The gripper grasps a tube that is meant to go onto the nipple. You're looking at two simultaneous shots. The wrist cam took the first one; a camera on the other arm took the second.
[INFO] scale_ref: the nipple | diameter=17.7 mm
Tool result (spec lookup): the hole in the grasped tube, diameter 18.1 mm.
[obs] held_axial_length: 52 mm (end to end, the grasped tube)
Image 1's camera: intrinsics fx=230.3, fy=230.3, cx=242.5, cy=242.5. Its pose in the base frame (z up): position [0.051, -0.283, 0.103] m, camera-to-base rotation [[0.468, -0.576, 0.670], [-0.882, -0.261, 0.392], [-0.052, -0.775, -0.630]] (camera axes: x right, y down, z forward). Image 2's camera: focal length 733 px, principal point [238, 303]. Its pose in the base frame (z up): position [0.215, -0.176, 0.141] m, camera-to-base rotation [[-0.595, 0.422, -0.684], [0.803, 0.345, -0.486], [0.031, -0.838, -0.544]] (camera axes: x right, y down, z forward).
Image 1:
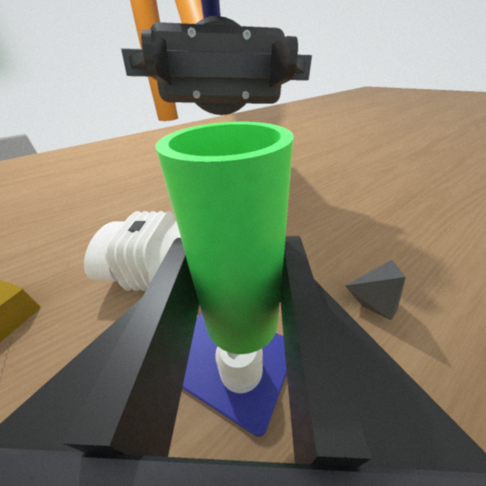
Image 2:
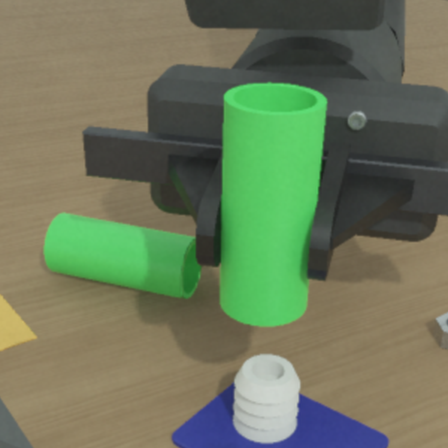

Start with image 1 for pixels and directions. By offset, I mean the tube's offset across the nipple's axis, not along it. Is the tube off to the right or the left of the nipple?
It's off to the right.

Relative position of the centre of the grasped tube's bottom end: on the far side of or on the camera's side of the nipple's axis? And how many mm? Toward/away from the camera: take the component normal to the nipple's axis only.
1 mm to the camera's side

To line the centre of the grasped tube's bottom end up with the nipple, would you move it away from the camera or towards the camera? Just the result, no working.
Away
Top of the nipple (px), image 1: [238, 347]
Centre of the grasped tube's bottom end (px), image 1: [242, 318]
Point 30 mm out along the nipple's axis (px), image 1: [231, 296]
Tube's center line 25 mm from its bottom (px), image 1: [236, 258]
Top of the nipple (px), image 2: [268, 370]
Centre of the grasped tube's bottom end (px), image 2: [263, 302]
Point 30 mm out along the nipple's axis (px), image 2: [274, 273]
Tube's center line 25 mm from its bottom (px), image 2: [268, 212]
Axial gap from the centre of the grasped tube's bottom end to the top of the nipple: 20 mm
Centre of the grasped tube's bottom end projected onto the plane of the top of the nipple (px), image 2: [259, 366]
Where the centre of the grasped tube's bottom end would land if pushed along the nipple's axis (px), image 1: [245, 350]

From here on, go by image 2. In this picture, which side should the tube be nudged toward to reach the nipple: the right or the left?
It should be nudged toward the right.

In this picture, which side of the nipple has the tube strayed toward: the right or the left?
It has strayed toward the left.
